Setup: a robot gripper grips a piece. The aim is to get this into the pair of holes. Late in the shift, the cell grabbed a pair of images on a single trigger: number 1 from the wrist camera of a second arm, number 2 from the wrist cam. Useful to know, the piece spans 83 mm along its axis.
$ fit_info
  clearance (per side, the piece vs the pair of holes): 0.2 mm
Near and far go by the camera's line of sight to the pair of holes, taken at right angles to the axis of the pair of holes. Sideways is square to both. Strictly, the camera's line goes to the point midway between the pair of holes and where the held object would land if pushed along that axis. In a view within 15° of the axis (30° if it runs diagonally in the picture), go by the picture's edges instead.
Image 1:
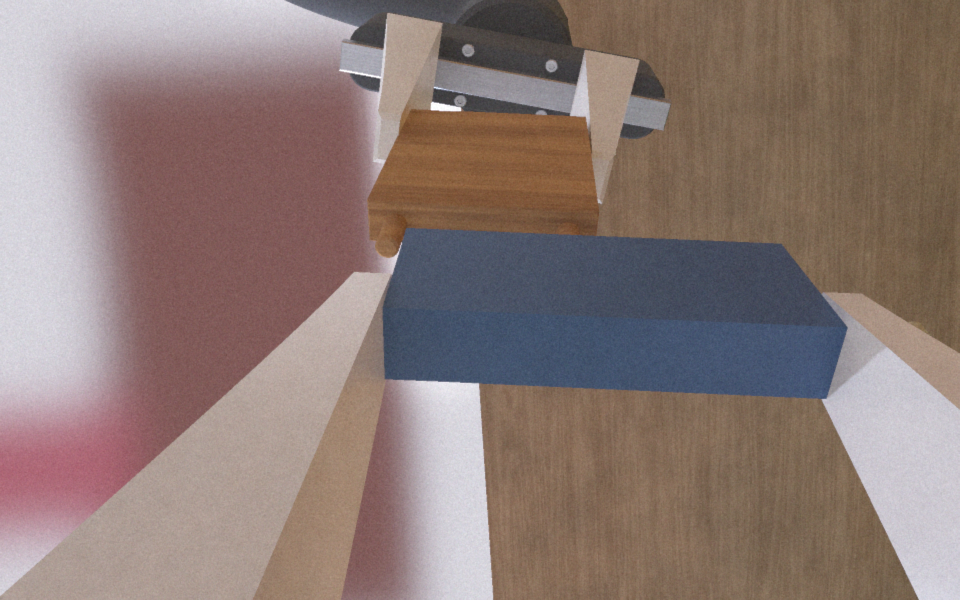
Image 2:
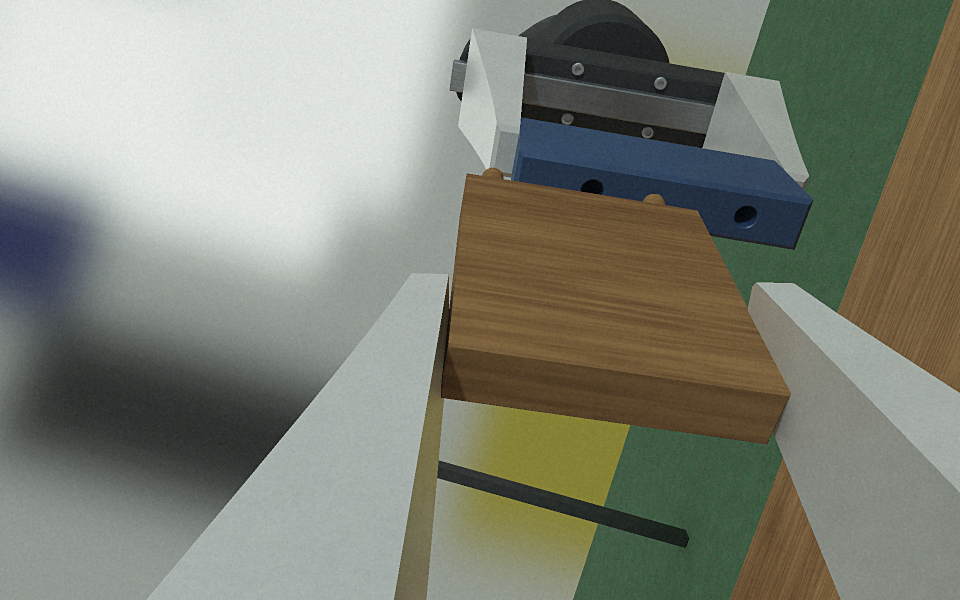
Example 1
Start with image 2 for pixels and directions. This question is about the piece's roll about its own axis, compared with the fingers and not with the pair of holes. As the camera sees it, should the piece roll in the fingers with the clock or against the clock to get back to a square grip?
against the clock
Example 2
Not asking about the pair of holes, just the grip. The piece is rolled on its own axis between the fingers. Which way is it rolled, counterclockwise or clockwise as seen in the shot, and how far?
Clockwise, 8.1°
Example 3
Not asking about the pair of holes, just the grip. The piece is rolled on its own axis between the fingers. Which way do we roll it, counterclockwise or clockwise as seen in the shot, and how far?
Counterclockwise, 8.1°
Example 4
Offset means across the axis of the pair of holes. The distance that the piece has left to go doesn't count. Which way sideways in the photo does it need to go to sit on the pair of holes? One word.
right
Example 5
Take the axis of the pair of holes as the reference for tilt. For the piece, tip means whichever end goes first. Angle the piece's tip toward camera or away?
away
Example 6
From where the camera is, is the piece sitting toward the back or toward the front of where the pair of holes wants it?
front
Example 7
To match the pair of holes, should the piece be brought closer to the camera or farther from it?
Farther
